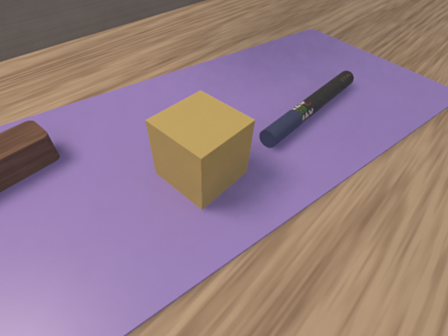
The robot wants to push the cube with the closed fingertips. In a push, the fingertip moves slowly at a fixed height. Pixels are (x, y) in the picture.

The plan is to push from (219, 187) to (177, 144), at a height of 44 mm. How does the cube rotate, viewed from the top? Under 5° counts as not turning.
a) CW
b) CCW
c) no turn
a
